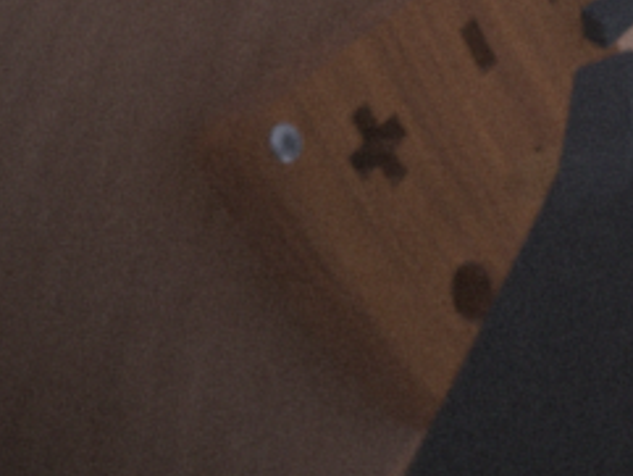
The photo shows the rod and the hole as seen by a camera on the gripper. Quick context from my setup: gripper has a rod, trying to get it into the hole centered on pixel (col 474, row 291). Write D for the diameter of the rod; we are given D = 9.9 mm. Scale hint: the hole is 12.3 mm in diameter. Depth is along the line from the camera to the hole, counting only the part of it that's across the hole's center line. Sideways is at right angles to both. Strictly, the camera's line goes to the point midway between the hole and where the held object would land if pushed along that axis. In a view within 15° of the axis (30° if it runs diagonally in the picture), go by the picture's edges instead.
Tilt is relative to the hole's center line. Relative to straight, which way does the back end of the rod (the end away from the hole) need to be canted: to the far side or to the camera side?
Far side
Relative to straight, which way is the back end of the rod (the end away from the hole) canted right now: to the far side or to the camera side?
Camera side
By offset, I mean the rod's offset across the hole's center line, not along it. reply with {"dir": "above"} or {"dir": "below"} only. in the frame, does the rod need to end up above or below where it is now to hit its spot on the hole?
{"dir": "below"}
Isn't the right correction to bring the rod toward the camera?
Yes
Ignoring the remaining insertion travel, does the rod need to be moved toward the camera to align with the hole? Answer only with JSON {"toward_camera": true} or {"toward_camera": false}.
{"toward_camera": true}
